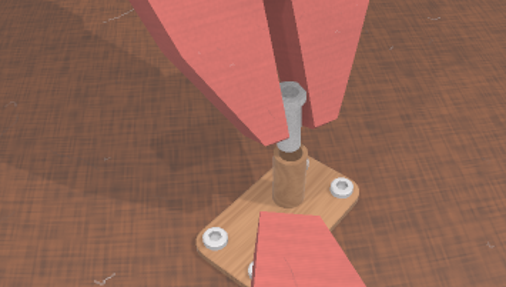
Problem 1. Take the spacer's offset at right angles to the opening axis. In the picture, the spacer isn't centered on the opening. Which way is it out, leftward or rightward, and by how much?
Leftward, 1 mm

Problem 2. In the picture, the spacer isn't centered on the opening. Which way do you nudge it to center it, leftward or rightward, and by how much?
Rightward, 1 mm

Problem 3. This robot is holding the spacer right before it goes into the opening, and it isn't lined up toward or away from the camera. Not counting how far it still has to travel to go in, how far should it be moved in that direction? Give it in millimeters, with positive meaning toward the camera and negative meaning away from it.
+1 mm

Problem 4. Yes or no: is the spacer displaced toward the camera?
No
